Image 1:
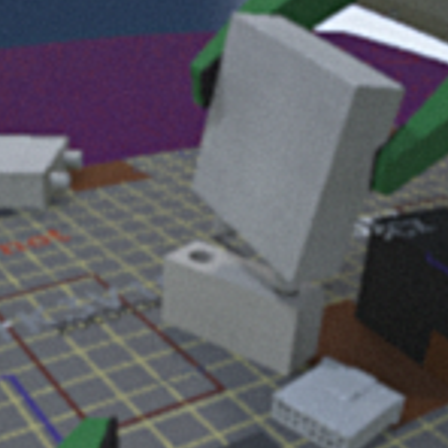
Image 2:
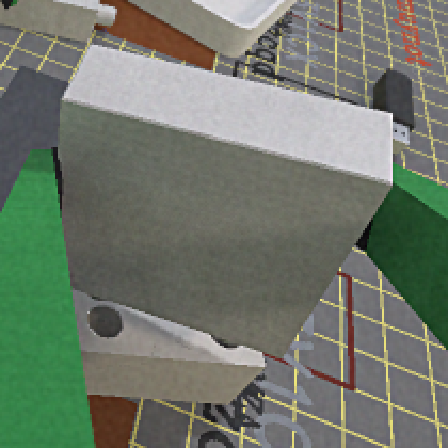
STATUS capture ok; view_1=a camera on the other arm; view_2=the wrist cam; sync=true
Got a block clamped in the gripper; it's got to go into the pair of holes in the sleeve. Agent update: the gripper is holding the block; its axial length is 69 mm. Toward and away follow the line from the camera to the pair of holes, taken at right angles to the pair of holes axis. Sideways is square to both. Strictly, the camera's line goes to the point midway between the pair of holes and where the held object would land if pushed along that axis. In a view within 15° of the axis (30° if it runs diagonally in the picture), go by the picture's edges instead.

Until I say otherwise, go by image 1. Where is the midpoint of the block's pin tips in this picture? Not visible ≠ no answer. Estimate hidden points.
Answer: (253, 254)

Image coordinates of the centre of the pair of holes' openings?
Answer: (243, 271)

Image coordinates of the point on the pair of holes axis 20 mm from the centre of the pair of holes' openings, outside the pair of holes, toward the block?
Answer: (249, 214)

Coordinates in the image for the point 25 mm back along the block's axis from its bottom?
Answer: (273, 185)

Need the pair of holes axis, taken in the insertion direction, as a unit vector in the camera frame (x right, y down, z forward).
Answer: [-0.06, 0.79, 0.61]

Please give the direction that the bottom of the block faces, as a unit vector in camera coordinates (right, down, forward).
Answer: [-0.21, 0.71, 0.68]

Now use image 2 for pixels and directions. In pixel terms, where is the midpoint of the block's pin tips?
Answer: (162, 307)

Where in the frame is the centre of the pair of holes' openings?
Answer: (166, 326)

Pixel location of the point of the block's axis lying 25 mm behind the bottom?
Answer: (180, 250)

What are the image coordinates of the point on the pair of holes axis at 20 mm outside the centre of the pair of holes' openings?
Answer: (194, 285)

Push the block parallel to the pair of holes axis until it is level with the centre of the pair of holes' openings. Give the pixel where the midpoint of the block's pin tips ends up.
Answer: (153, 322)

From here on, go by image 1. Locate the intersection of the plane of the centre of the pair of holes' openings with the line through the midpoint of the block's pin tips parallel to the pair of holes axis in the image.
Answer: (251, 276)

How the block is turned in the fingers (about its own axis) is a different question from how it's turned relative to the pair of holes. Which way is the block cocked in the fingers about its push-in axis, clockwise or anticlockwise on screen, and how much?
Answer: clockwise, 21°

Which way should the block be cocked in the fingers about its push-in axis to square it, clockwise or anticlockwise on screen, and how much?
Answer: anticlockwise, 21°

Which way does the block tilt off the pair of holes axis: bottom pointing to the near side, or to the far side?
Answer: far side

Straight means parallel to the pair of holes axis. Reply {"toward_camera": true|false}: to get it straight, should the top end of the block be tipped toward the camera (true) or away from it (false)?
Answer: {"toward_camera": false}

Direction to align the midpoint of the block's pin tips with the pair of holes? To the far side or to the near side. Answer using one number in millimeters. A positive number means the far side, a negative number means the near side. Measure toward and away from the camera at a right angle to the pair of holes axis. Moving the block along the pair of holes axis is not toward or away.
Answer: 2.5

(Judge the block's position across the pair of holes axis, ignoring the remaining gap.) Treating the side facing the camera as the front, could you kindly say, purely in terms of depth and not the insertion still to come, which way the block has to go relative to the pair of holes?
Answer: Toward the back

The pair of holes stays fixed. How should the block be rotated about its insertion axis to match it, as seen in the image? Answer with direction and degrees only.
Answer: counterclockwise 21 degrees

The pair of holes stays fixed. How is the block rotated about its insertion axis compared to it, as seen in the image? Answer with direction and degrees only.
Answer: clockwise 21 degrees

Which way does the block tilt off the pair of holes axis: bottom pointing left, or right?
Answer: left

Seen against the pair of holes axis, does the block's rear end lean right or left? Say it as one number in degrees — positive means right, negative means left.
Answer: 9
